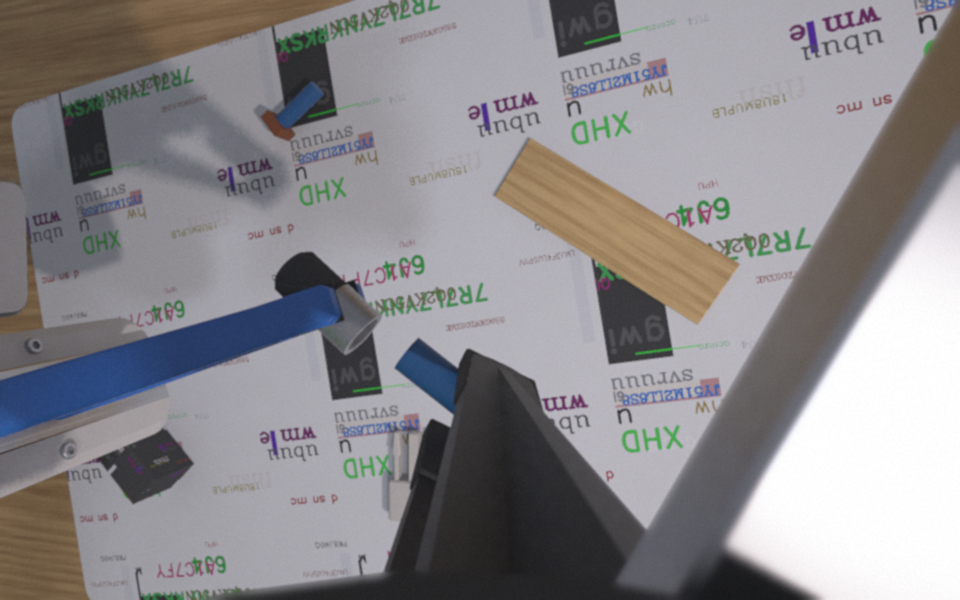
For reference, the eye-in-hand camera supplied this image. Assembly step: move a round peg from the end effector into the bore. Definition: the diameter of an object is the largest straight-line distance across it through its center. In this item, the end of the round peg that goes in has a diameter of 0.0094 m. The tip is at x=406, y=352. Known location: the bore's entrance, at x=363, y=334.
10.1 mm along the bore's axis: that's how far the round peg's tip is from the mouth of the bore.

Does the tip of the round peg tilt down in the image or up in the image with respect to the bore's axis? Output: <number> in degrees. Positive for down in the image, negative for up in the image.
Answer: 4
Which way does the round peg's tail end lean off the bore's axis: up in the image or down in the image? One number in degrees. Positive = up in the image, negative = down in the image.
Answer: 4
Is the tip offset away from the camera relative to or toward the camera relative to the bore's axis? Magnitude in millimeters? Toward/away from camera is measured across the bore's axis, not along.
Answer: away, 3 mm
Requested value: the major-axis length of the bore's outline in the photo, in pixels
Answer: 41 px
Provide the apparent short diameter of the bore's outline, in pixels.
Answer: 7 px
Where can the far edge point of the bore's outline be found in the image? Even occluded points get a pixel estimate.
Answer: x=366, y=337
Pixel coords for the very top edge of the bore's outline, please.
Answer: x=377, y=319
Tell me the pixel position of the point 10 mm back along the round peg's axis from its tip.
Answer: x=439, y=378
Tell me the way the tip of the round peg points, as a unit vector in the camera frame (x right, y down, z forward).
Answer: [-0.79, -0.61, 0.05]
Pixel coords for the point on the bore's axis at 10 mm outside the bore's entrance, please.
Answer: x=394, y=363
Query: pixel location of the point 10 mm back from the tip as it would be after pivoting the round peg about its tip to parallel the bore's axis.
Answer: x=437, y=381
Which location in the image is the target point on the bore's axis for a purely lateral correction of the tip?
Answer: x=394, y=363
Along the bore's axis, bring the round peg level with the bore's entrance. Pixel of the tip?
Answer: x=375, y=324
